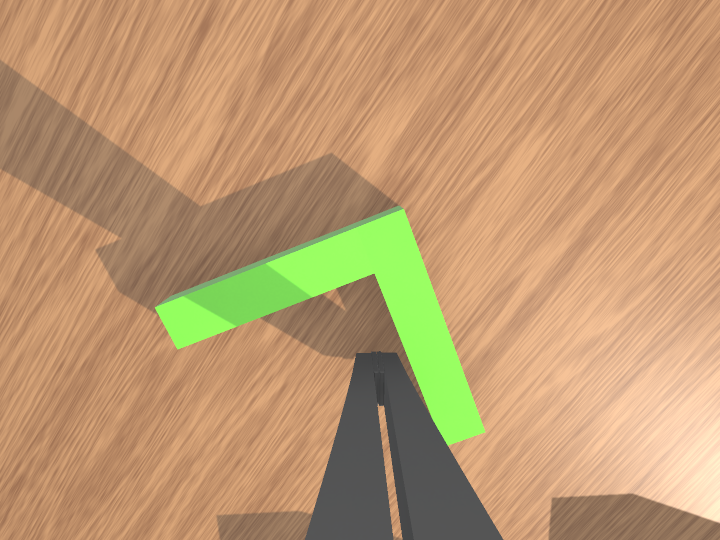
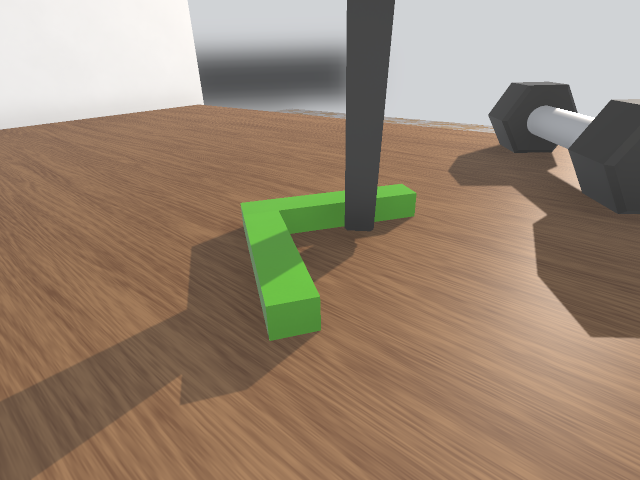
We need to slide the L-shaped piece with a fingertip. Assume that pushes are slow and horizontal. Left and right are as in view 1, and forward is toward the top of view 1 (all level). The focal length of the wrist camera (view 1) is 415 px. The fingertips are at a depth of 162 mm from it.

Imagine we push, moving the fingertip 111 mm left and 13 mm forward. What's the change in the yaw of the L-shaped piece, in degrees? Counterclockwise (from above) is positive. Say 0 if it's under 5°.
0

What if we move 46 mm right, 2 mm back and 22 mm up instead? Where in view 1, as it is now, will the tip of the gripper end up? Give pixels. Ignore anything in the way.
(513, 401)

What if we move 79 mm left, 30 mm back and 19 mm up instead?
(159, 469)
